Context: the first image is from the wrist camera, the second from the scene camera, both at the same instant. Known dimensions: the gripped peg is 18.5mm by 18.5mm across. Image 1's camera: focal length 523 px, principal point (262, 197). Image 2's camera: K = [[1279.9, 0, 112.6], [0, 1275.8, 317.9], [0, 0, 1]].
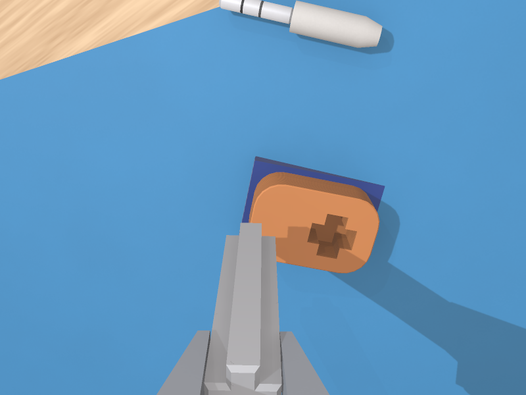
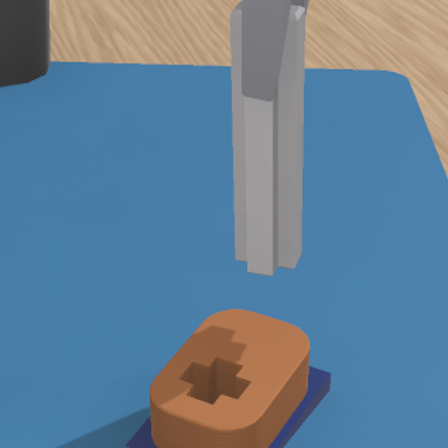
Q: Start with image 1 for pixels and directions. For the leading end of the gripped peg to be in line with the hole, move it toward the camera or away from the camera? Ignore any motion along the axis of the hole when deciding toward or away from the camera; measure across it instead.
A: Away
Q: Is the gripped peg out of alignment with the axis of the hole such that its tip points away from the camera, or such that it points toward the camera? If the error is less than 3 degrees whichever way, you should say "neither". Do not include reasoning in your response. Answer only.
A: neither
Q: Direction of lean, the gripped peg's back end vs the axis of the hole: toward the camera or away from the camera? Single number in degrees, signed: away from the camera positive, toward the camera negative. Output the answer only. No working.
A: +1.4
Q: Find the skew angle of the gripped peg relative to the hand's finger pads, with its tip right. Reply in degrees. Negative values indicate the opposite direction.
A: +1.3
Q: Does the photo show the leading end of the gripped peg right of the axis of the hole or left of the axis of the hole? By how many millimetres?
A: Left, 32.9 mm
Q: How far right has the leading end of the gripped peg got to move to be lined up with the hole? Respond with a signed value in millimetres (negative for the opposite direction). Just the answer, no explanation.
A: +32.9
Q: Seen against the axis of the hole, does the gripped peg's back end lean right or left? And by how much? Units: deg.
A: Left, 0.6 degrees
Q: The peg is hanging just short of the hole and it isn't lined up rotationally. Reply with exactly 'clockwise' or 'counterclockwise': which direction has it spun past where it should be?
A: counterclockwise
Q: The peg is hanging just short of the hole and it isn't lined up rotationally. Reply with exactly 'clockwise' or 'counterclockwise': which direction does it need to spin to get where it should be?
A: clockwise
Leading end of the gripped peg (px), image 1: (250, 243)
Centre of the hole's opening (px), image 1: (332, 236)
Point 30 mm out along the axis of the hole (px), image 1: (342, 270)
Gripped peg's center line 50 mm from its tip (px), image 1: (246, 320)
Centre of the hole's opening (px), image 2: (214, 380)
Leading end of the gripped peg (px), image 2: (268, 259)
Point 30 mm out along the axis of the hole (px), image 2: (214, 300)
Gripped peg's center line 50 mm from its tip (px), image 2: (267, 114)
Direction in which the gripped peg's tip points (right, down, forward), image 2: [0.08, 0.79, 0.60]
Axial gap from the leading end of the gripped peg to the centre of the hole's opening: 21.7 mm
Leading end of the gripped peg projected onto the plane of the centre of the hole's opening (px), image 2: (266, 315)
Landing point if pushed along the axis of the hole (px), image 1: (251, 221)
